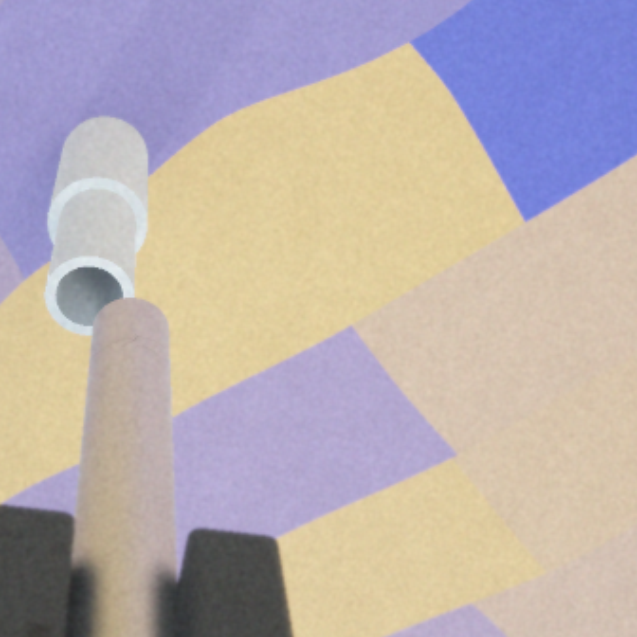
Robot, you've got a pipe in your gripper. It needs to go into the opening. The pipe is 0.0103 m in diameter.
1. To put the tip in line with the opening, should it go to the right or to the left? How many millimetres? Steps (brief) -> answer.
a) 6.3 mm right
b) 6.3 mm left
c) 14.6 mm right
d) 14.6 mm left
Tip at [130, 331], opening at [89, 296]
Gap along the axis ≈ 20.2 mm
Pushed straight in, it lands at [132, 263]
Its miss has a component of 40.9 px to the right
Scale that way ≈ 6.51 px/mm
Offset = 40.9 / 6.51 = 6.3 mm
Answer: b
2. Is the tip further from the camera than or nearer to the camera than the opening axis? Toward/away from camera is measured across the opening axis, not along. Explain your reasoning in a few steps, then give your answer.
Tip at [130, 331], opening at [89, 296]
Gap along the axis ≈ 20.2 mm
Pushed straight in, it lands at [132, 263]
Its miss has a component of 36.1 px nearer to the camera
Scale that way ≈ 5.79 px/mm
Offset = 36.1 / 5.79 = 6.2 mm
Answer: Nearer
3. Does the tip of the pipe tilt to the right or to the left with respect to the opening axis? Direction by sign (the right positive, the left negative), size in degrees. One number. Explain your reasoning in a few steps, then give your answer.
Tip at [130, 331]
50 mm back along its center line: [121, 619]
If it were straight, that would be at [121, 613]
The difference has a component of 0.4 px to the right
At about 11.16 px/mm, that's 0.4 / 11.16 = 0.0 mm
Its tail end leans asin(0.0 / 50) = 0° that way
Answer: 0
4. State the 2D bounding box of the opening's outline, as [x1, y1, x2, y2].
[55, 266, 123, 326]
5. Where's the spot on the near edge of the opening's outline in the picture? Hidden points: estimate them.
[91, 266]
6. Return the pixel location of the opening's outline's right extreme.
[123, 299]
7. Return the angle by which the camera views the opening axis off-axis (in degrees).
29
